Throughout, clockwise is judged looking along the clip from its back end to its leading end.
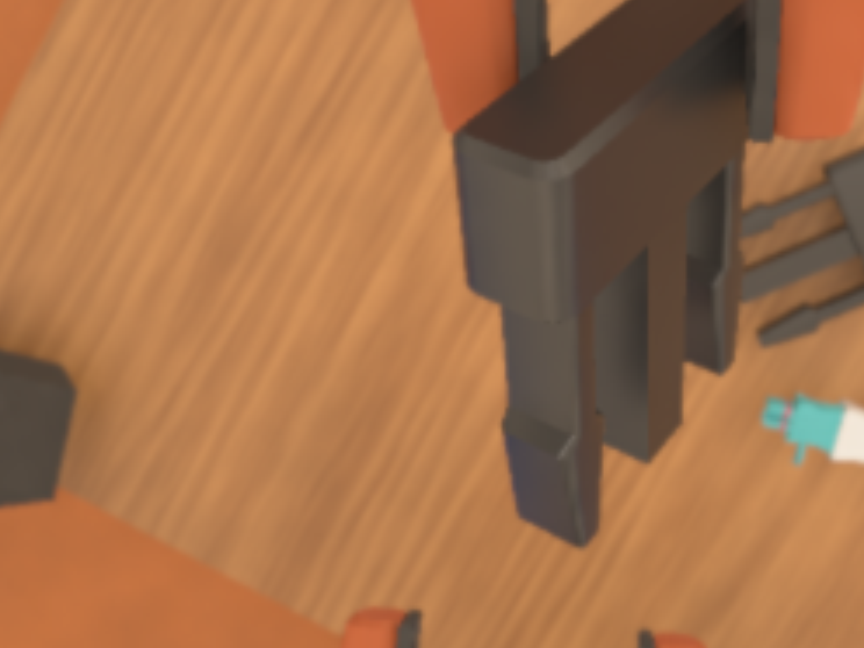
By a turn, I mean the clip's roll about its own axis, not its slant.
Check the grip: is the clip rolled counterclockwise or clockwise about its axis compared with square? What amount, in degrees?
31° clockwise
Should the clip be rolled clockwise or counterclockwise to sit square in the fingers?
Counterclockwise
